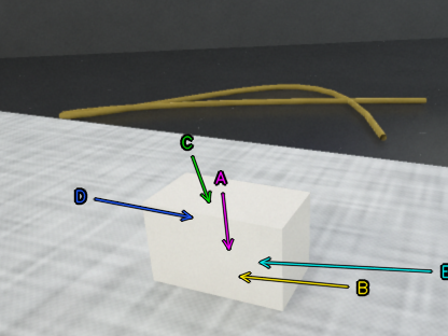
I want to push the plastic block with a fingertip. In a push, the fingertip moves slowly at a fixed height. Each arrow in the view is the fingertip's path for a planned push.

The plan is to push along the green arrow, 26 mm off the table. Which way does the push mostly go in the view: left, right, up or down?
down

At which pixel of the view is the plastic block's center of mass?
(231, 236)

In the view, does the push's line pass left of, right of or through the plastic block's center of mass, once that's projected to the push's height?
Left of it

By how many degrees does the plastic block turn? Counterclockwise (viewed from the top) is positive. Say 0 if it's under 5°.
32
